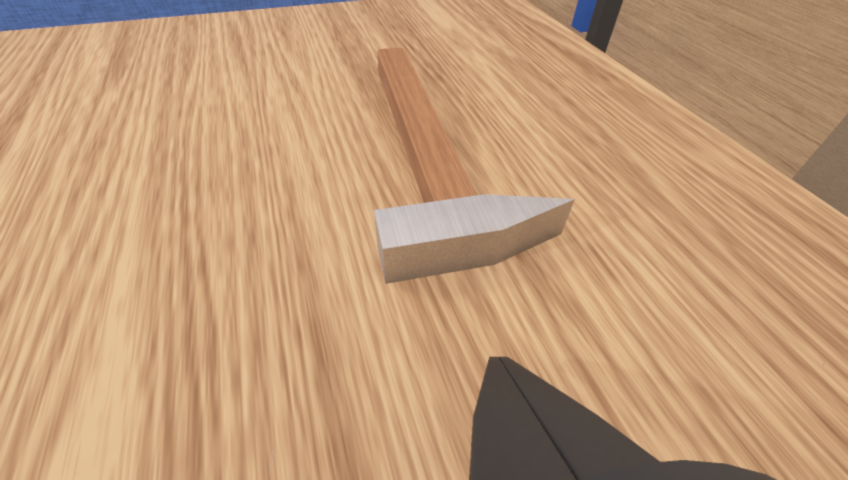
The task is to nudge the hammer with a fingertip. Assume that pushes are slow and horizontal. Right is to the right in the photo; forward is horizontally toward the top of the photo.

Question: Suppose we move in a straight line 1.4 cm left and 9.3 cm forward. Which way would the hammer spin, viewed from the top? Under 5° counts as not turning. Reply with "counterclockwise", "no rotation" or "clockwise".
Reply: no rotation

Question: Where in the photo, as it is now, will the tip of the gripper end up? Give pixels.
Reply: (450, 193)

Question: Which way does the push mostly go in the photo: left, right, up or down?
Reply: up

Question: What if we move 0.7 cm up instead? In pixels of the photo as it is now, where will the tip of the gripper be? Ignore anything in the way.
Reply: (501, 351)

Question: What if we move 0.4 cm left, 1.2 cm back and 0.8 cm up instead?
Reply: (494, 382)
